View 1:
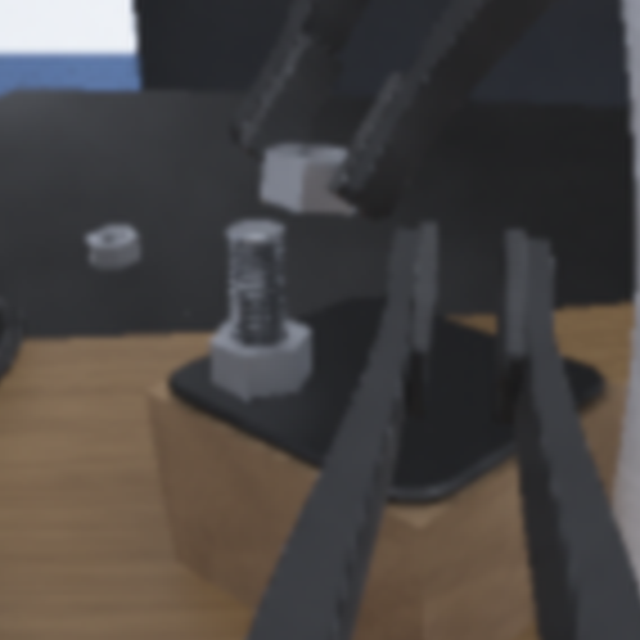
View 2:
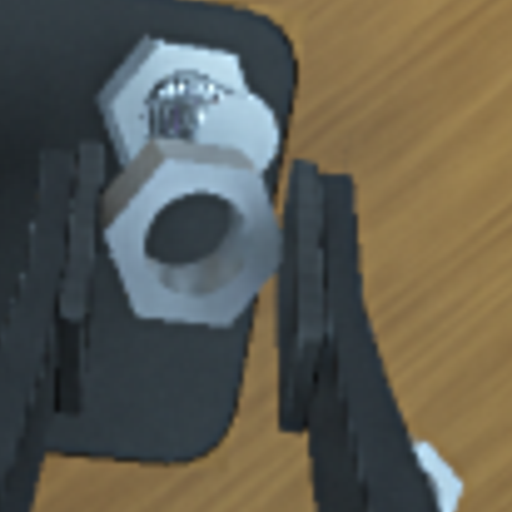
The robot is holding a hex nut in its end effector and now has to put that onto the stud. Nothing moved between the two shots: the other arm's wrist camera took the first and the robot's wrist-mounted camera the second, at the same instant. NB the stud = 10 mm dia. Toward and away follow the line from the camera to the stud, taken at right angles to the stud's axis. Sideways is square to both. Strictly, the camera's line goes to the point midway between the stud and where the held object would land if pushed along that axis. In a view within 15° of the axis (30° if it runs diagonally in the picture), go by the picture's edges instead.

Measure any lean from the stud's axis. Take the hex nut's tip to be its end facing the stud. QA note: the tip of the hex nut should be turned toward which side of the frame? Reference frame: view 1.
Right
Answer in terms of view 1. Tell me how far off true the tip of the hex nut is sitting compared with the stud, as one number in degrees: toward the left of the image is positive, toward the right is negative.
8°
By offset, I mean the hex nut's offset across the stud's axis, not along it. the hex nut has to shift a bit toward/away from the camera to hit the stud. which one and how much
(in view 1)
toward, 1.4 mm
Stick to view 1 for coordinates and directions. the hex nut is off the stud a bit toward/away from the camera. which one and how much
away, 1.4 mm
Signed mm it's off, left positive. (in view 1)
-10.1 mm
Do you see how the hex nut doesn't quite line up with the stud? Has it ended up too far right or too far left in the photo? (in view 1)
It's ended up too far right.
